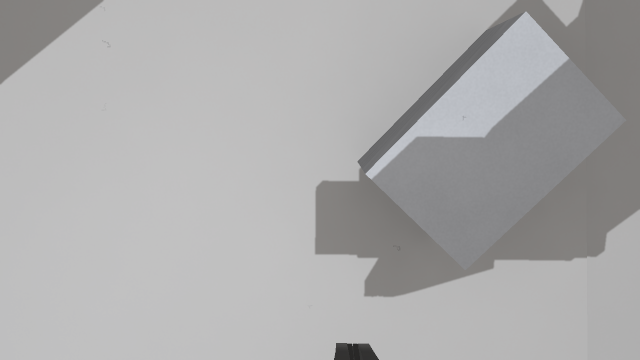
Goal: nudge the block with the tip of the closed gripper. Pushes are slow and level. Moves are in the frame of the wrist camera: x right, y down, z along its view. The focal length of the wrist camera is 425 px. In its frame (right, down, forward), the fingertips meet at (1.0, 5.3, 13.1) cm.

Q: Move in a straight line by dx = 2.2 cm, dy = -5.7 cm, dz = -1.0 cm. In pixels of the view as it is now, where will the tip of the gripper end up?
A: (431, 166)

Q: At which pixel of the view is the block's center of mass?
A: (476, 143)

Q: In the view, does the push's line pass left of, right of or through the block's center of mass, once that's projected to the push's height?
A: Left of it

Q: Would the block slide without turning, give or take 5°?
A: No.

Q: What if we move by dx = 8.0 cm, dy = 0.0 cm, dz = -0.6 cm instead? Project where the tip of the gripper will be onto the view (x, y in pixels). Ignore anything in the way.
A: (624, 359)

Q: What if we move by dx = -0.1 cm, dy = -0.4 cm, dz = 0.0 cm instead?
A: (349, 337)
